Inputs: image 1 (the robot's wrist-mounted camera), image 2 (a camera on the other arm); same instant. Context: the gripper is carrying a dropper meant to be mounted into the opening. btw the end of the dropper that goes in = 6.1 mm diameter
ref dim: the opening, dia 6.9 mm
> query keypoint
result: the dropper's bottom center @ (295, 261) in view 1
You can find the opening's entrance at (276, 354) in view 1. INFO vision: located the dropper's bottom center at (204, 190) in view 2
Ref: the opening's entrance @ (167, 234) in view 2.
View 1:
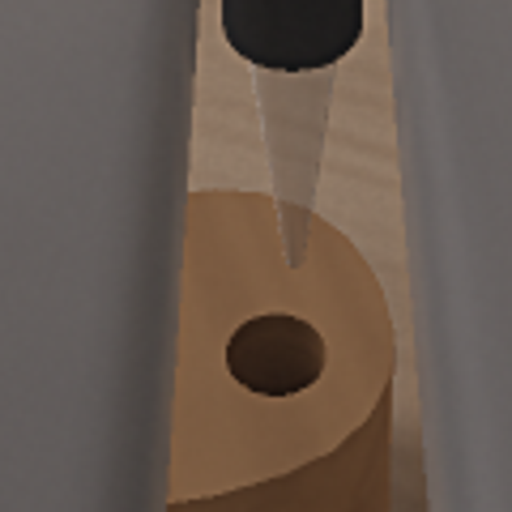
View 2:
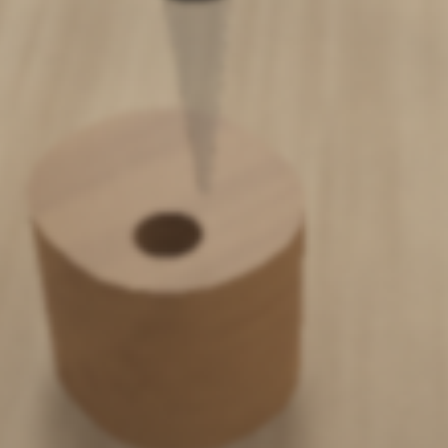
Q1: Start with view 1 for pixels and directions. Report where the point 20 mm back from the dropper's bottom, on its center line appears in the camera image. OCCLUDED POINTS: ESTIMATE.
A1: (293, 54)

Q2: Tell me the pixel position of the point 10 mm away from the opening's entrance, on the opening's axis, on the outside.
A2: (274, 259)

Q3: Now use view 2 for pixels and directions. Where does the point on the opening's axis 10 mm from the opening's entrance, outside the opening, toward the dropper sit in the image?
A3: (162, 151)

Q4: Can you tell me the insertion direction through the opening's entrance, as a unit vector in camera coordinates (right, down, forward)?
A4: [0.02, 0.68, 0.73]

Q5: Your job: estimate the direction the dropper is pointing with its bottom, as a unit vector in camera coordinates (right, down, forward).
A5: [0.02, 0.68, 0.73]

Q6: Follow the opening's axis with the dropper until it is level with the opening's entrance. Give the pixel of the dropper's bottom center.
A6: (206, 235)

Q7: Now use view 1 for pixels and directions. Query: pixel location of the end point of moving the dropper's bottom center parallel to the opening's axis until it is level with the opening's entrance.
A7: (295, 313)
